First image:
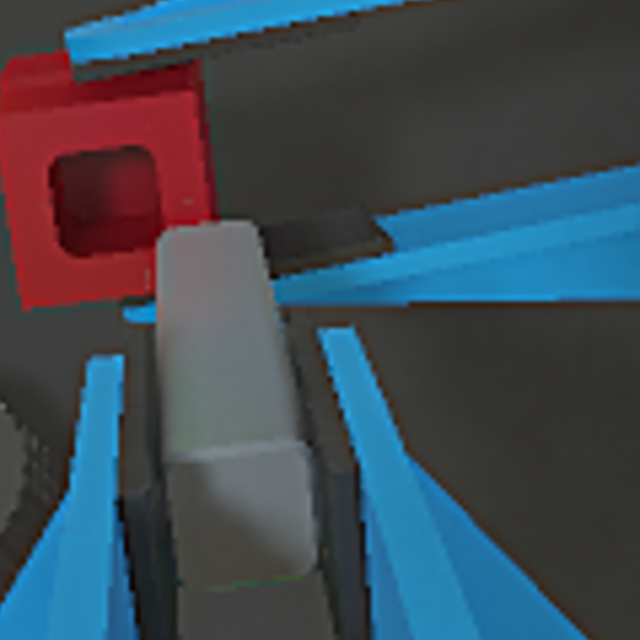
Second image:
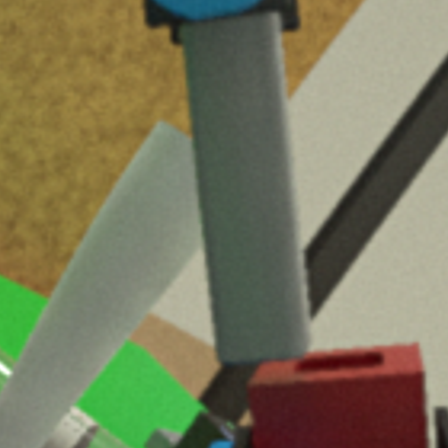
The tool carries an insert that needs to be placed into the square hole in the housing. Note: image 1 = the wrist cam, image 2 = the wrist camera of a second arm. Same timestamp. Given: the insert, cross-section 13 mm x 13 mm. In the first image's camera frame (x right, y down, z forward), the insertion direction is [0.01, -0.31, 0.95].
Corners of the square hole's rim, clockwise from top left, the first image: [45, 156], [153, 142], [167, 247], [60, 260]
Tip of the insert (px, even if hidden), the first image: [211, 271]
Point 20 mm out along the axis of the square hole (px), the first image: [101, 242]
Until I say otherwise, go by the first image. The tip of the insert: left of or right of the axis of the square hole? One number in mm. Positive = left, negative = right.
-13.5
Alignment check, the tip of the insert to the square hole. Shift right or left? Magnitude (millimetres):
Left, 13.5 mm
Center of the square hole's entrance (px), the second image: [339, 362]
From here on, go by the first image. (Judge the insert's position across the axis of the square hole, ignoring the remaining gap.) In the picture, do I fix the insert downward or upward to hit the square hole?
Fix it upward in the picture.
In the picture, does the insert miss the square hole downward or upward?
It misses downward in the picture.
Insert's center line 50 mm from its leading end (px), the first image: [229, 414]
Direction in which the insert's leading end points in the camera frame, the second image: [0.10, 0.97, 0.23]
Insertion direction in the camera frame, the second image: [0.10, 0.97, 0.23]
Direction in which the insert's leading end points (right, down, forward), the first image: [0.01, -0.31, 0.95]
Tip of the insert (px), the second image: [265, 355]
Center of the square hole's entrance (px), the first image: [106, 202]
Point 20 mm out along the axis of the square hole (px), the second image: [327, 235]
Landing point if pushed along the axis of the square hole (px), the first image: [210, 262]
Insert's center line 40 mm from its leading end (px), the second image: [236, 79]
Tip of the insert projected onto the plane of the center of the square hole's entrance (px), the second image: [268, 382]
